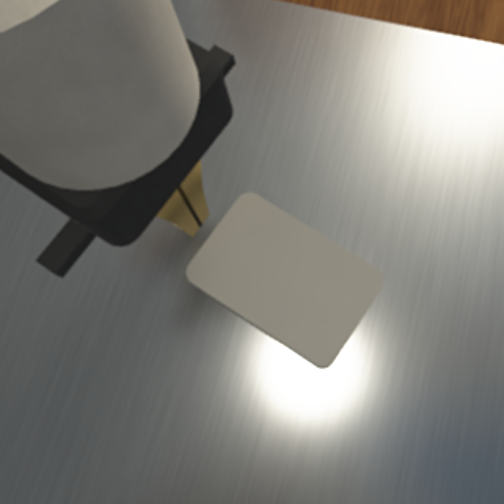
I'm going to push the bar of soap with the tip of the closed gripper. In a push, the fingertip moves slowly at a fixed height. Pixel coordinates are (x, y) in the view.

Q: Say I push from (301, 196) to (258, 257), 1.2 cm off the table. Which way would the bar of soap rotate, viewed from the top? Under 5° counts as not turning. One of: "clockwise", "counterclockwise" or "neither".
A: counterclockwise
